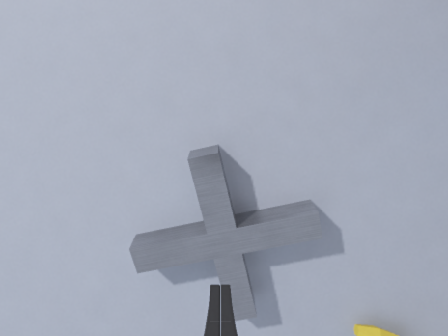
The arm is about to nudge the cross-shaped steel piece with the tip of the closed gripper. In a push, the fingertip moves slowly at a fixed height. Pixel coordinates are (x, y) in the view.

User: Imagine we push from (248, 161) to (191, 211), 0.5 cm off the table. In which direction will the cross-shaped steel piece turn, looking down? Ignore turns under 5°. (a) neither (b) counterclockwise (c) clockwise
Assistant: b
